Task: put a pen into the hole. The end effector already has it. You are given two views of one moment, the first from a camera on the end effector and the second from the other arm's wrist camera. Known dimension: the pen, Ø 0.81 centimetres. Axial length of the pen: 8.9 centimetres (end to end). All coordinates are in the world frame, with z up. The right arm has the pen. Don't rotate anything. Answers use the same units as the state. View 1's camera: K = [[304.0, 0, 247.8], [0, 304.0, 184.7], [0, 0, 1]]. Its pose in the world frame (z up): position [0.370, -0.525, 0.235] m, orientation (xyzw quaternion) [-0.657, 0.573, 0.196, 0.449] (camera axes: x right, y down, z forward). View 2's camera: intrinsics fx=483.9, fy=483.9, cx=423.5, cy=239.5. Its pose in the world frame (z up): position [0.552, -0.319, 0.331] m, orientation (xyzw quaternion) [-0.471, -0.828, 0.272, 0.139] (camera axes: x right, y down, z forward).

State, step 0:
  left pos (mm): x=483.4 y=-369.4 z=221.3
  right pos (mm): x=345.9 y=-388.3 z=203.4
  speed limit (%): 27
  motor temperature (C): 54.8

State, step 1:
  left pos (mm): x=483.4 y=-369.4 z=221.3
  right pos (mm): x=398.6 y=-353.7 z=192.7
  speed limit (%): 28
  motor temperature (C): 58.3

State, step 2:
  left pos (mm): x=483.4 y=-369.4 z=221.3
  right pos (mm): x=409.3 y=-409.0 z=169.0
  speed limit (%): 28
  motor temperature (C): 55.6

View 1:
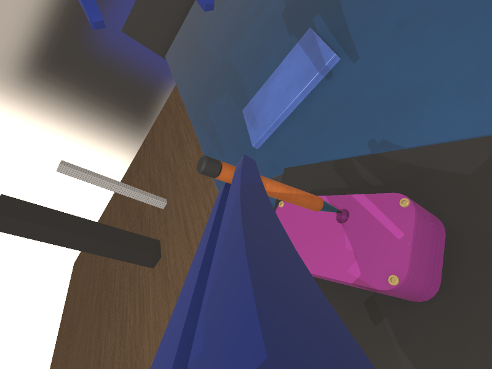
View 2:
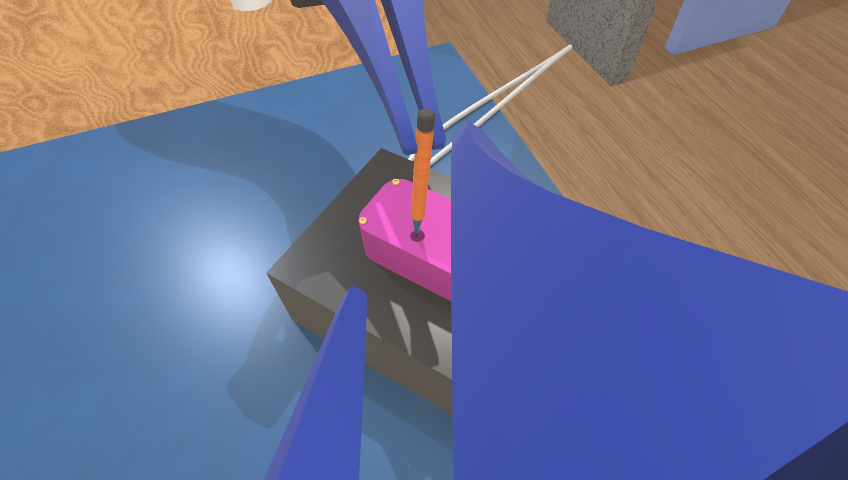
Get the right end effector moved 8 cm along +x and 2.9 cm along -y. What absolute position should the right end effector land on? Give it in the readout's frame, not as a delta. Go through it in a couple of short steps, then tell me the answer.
Now at x=409.3 y=-409.0 z=169.0
Move by x=80.0 y=-29.0 z=0.0
x: 409.3 + 80.0 = 489.3
y: -409.0 - 29.0 = -438.0
z: 169.0 + 0.0 = 169.0
=> x=489.3 y=-438.0 z=169.0
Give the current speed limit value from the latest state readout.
28%
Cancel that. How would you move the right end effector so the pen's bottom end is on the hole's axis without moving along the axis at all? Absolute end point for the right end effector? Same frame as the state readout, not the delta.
x=407.6 y=-409.1 z=169.0
